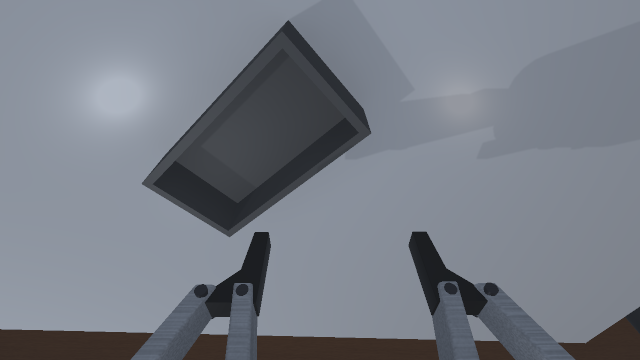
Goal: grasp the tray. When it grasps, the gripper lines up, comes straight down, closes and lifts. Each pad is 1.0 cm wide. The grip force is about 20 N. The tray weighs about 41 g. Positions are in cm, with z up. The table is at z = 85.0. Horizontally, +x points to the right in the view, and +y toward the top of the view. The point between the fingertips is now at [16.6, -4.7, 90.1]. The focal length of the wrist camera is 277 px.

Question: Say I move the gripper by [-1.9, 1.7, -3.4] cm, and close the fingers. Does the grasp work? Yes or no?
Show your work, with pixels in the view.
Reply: Open fingertips: [240, 168] and [364, 168]
Their height above the table: 1.7 cm
Way in: clear.
The fingers overlap it by 1.0 cm from their tips.
Width at the pads: 1.6 cm
Once gripped, the pads press on it head-on.
Weight: about 41 g
Center of mass: [255, 142], 2.8 cm horizontally from the middle of where it's gripped
The pads can hold that.
Answer: Yes
